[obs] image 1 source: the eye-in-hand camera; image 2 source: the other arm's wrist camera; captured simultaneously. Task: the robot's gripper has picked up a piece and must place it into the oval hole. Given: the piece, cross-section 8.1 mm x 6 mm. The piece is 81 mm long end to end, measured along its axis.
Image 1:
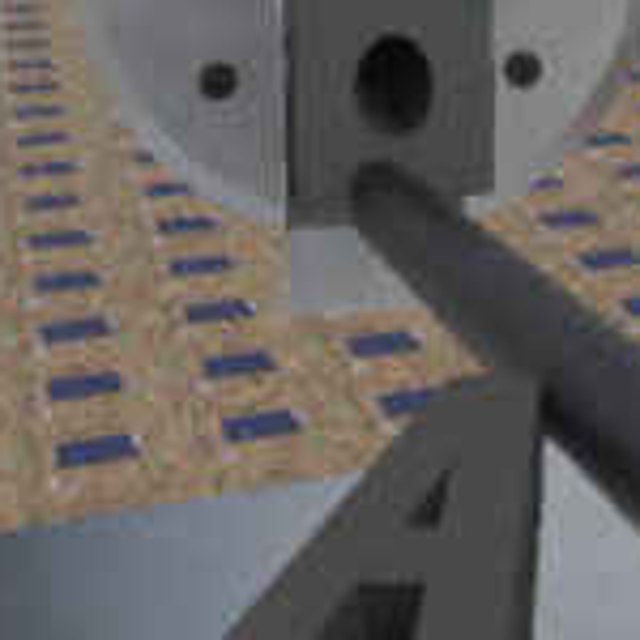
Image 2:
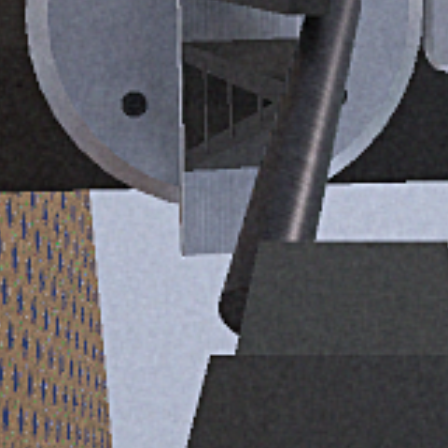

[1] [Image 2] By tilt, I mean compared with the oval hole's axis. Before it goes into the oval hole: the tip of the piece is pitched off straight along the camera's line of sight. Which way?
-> Away from the lens

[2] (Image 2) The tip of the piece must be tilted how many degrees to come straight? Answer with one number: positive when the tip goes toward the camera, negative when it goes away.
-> +11°

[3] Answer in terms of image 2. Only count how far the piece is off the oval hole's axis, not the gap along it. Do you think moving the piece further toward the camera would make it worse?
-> No

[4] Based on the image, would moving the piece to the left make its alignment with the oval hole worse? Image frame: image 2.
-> Yes

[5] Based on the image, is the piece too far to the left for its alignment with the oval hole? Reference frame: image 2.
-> Yes

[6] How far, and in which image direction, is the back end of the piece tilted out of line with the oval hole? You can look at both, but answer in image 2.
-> 3° to the right
